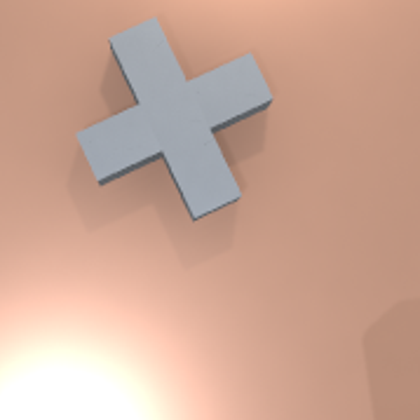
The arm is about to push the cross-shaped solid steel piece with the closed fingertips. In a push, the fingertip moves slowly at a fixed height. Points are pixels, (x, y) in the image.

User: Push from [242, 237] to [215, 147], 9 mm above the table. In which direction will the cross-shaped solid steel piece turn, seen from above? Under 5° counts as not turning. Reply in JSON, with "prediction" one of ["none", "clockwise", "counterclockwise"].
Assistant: {"prediction": "counterclockwise"}
